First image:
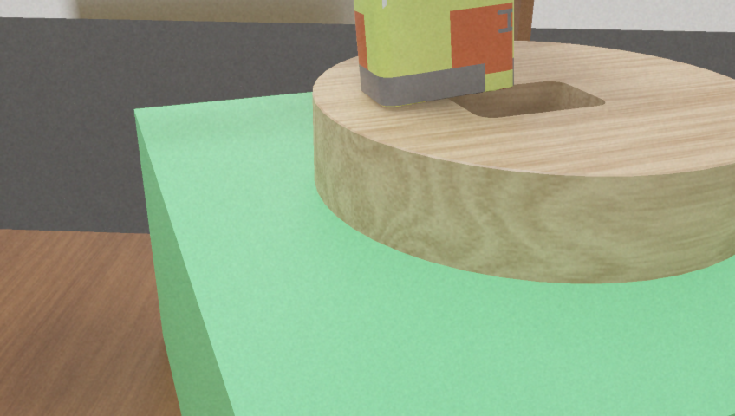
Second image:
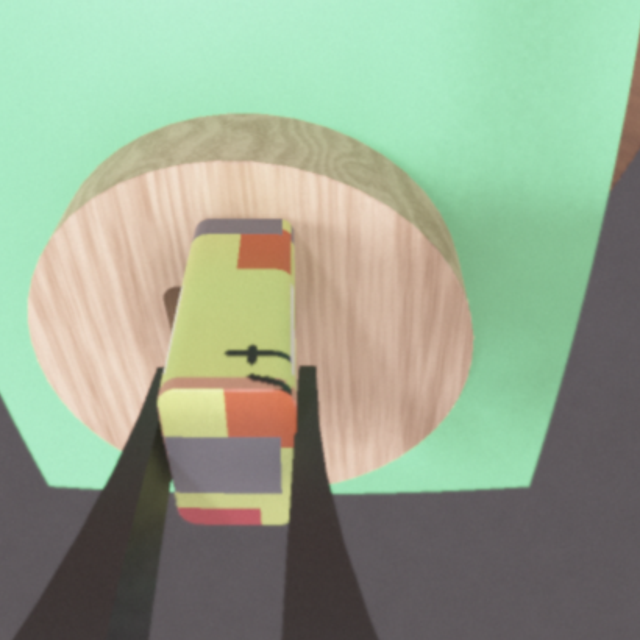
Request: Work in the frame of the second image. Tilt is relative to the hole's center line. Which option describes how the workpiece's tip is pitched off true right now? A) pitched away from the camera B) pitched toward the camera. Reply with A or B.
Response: A
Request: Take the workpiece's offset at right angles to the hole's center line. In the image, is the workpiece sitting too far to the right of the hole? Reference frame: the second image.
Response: Yes
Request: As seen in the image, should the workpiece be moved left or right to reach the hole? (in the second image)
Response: Left
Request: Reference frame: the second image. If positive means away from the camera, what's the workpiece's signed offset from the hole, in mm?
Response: -24 mm
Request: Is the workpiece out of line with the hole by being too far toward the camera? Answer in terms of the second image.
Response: Yes
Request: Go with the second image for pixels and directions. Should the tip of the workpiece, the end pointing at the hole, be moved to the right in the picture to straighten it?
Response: Yes
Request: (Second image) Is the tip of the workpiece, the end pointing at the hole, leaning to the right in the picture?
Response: No
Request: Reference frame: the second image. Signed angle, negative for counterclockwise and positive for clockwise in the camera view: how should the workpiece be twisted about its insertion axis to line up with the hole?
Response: -4°
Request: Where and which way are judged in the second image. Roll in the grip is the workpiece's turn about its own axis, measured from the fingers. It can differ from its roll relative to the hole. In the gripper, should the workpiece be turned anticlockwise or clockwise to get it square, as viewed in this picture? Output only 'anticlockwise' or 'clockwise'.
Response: anticlockwise
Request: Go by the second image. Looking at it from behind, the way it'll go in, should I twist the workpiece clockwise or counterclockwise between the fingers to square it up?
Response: counterclockwise
